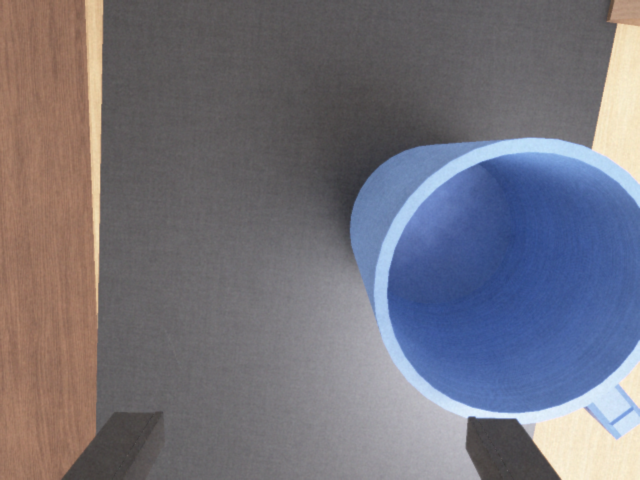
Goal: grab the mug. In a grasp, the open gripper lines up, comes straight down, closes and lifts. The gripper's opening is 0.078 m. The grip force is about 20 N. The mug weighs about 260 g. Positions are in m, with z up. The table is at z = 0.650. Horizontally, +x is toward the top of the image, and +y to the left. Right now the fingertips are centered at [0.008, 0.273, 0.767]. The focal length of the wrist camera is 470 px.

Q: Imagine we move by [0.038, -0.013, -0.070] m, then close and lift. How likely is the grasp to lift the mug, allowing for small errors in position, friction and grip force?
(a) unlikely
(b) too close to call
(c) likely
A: c
